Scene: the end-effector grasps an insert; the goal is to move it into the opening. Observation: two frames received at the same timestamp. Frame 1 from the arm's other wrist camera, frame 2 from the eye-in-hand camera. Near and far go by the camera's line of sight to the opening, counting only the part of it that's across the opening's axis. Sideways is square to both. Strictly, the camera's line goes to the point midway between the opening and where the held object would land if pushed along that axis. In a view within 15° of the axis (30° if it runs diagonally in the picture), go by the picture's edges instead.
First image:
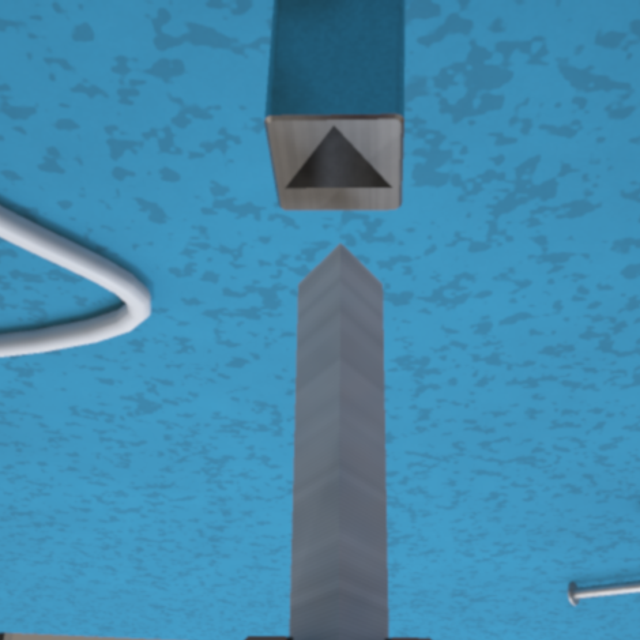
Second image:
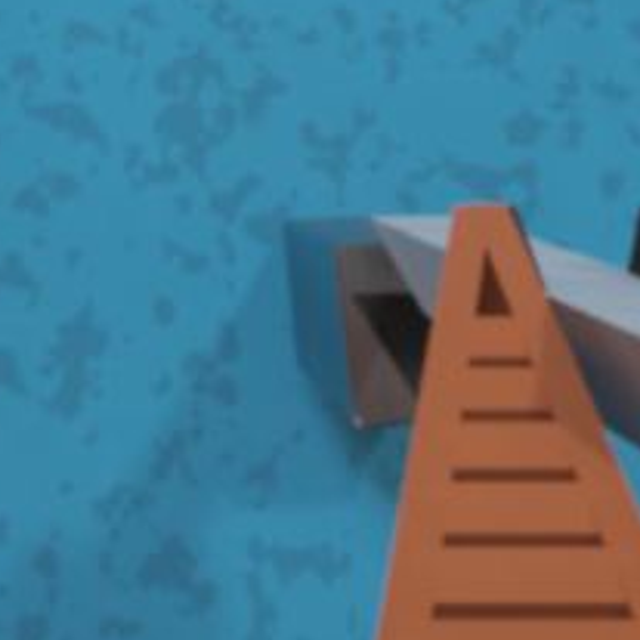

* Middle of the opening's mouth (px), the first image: [336, 168]
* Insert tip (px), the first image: [340, 271]
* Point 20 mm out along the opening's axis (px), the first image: [331, 317]
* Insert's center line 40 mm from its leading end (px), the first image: [339, 595]
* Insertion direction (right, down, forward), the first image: [0.04, -0.92, 0.40]
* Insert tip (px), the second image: [419, 247]
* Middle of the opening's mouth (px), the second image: [413, 330]
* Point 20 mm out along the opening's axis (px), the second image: [467, 363]
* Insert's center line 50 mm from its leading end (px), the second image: [583, 324]
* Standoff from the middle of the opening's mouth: 8.6 mm
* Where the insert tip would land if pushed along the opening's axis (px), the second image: [398, 240]
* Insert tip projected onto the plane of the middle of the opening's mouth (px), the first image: [342, 212]

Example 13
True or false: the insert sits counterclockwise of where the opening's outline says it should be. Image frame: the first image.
False.

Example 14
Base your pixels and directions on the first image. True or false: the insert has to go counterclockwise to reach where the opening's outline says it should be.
True.

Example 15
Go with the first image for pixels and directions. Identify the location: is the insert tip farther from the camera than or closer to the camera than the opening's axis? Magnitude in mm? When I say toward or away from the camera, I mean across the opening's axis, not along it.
Farther, 8.8 mm

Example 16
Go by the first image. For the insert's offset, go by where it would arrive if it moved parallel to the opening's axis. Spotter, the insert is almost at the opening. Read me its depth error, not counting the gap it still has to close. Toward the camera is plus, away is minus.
-8.8 mm

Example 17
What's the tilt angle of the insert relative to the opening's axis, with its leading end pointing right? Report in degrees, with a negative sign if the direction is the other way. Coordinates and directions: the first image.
-1

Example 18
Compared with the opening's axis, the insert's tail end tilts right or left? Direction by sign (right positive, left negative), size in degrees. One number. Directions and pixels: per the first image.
1

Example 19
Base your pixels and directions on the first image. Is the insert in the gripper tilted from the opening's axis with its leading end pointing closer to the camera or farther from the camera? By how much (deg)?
Farther, 1°

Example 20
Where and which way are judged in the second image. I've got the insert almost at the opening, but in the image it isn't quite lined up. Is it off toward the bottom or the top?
top

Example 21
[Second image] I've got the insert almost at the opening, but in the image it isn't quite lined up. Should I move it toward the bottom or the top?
bottom
